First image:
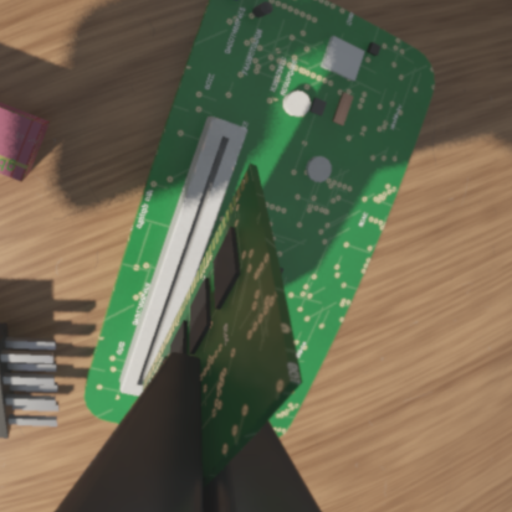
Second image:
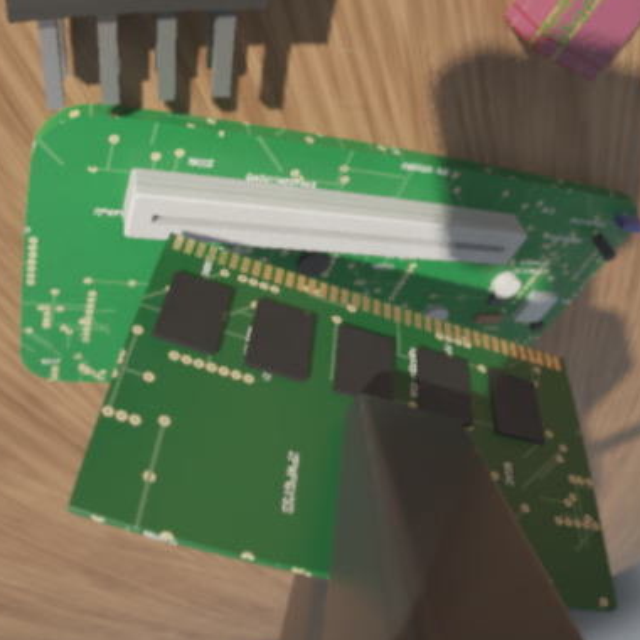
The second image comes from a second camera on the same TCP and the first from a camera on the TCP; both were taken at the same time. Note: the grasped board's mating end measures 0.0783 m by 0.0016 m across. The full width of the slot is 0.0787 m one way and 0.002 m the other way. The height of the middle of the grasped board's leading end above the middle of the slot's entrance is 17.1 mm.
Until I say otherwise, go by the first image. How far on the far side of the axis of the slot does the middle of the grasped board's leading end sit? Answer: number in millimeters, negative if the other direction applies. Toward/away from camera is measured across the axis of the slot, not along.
-0.1
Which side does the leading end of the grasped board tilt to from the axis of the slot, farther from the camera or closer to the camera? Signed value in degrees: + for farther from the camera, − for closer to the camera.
-16.2
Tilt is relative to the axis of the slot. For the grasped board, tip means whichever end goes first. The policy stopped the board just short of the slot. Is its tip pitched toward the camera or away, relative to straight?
Its tip is pitched toward the camera.
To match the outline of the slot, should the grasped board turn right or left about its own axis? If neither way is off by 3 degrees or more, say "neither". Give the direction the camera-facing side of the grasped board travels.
neither
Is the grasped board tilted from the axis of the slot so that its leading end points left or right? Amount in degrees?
right, 15.0 degrees
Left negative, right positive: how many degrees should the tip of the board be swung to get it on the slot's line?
-15.0°
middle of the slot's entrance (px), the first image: (178,271)
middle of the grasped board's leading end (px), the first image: (188,295)
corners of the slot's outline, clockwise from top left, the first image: (220,140), (227,143), (143,382), (137,381)
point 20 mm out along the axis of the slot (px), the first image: (190,301)
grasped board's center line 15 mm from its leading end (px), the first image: (188,342)
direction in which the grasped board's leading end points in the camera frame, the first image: [0.00, -0.63, 0.77]
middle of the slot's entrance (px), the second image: (352,236)
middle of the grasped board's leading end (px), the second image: (381,303)
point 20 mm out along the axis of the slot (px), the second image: (385,316)
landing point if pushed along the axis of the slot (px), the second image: (353,236)
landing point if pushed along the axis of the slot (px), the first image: (178,271)
